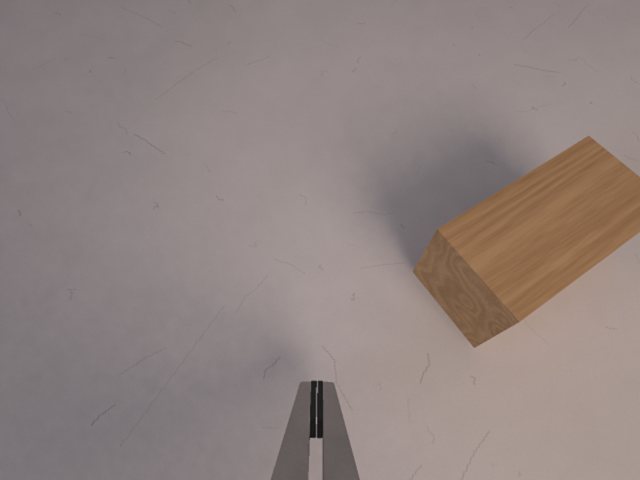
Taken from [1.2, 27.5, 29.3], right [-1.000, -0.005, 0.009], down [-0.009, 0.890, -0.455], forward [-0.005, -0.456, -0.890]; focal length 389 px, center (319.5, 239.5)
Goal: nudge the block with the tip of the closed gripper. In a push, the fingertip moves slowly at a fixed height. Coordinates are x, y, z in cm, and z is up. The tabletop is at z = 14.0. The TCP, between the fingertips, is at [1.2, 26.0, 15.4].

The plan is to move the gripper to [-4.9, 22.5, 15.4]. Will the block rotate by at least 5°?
No
